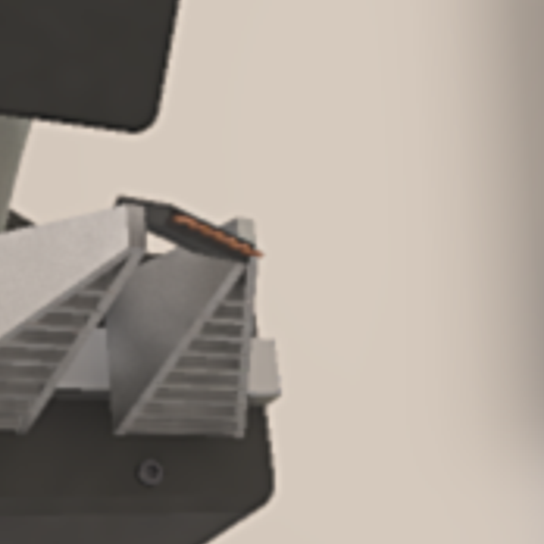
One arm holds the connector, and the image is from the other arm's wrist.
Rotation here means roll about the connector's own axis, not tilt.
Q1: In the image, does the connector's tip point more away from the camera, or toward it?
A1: toward
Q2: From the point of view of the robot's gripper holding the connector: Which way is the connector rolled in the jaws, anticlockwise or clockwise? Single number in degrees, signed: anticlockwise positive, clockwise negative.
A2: 18
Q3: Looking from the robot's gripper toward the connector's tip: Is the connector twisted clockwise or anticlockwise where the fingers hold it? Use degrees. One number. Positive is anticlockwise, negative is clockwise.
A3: 18
